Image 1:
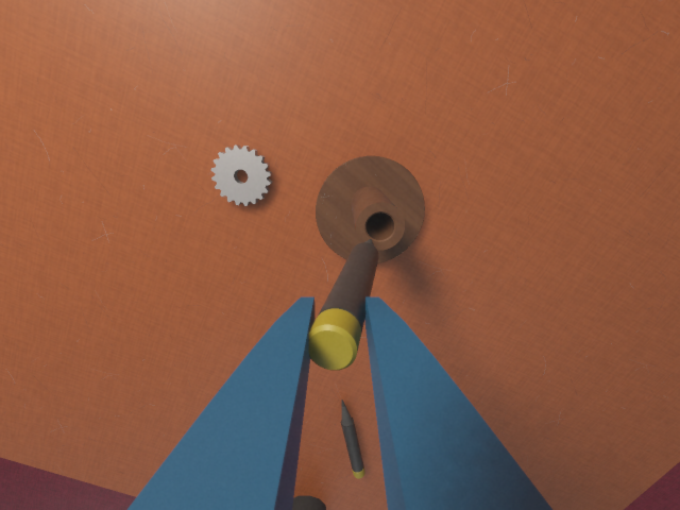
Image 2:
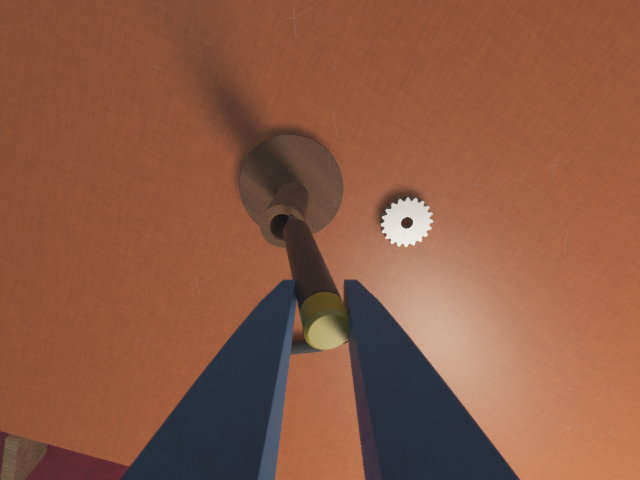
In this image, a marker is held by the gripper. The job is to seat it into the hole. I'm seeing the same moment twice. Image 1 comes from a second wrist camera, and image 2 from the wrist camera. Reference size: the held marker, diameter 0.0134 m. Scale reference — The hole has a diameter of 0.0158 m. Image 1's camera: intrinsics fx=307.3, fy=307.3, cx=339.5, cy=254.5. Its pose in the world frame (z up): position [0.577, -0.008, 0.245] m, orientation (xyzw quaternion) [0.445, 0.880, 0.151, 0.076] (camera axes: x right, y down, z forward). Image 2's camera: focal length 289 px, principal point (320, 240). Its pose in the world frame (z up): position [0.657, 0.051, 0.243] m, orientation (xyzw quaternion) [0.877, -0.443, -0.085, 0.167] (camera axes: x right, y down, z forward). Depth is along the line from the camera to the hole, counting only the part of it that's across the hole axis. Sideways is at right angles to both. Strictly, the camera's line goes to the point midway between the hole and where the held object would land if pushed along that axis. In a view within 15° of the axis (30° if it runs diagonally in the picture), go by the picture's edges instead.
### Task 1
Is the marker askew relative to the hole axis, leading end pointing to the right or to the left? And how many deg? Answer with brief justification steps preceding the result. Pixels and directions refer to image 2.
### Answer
Leading end at (290, 214)
50 mm back along its center line: (302, 249)
If it were straight, that would be at (279, 248)
The difference has a component of 21.7 px to the right
At about 2.33 px/mm, that's 21.7 / 2.33 = 9.3 mm
Its rear end leans asin(9.3 / 50) = 11° that way, so its leading end points to the left
Final answer: Left, 11 degrees
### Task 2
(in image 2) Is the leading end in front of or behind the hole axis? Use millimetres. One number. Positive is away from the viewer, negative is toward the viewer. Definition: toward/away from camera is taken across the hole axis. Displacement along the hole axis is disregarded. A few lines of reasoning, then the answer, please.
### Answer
Image 2: leading end at (290, 214), hole at (282, 226)
Image 1: leading end at (370, 240), hole at (380, 227)
Let g be the gap along the axis, d the offset away from image 2's camera, and s the offset to the right in image 2
s ≈ 2.2 mm
In image 2 it looks -8.3 mm out along the axis: 0.35 g + 0.94 d - 0.02 s = -8.3
In image 1 it looks 4.1 mm out along the axis: 0.28 g - 0.63 d - 0.73 s = 4.1
Solving: g = 0.3 mm, d = -8.9 mm
Final answer: -8.9
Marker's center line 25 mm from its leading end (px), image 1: (365, 253)
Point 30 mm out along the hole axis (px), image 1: (388, 243)
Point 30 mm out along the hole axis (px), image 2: (275, 246)
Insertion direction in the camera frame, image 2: [0.00, -0.37, 0.93]
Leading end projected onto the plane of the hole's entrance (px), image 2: (290, 214)
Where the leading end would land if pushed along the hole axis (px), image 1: (370, 240)
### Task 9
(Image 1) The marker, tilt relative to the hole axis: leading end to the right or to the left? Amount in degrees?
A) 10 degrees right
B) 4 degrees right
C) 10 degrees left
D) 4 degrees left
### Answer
A
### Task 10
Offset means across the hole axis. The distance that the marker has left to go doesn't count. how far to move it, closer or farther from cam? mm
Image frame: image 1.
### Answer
closer, 4.8 mm
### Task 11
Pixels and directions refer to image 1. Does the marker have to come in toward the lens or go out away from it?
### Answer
in
